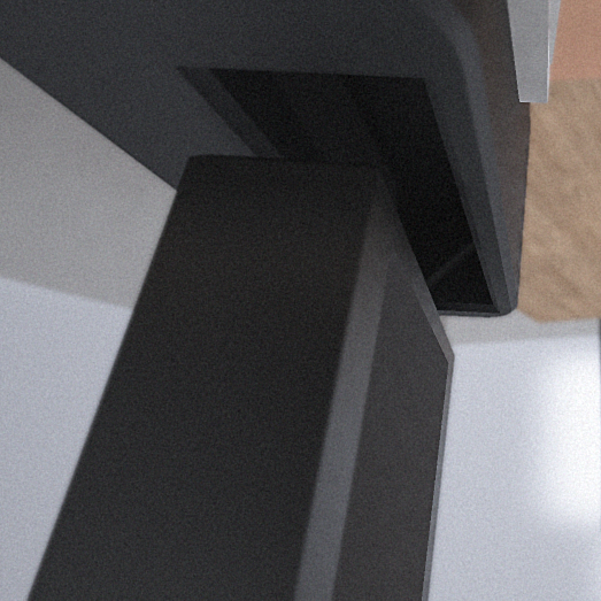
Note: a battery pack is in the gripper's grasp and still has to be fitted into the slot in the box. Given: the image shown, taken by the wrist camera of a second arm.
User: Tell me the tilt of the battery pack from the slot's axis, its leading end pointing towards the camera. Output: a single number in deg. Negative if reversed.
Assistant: -4
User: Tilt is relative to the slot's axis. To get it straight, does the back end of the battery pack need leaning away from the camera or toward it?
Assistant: Away from the camera
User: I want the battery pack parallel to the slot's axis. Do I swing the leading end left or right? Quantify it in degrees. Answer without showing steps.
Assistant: left, 1 deg
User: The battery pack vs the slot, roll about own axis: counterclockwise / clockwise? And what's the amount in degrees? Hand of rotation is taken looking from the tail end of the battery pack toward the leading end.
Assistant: clockwise, 2 deg
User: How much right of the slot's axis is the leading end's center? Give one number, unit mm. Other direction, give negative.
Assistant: -3.6
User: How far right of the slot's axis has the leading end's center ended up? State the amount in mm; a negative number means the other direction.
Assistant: -3.6
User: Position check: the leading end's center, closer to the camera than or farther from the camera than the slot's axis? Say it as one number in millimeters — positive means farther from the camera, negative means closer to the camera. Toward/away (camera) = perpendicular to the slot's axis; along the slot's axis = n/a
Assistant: 7.8
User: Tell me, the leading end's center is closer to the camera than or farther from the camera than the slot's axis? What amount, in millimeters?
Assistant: farther, 7.8 mm
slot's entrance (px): (407, 243)
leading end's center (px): (374, 286)
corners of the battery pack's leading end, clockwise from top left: (211, 154), (371, 163), (449, 348), (376, 344)
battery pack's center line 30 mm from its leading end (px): (335, 502)
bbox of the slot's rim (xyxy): [200, 78, 492, 311]
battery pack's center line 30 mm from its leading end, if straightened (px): (338, 501)
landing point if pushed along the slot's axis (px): (379, 257)
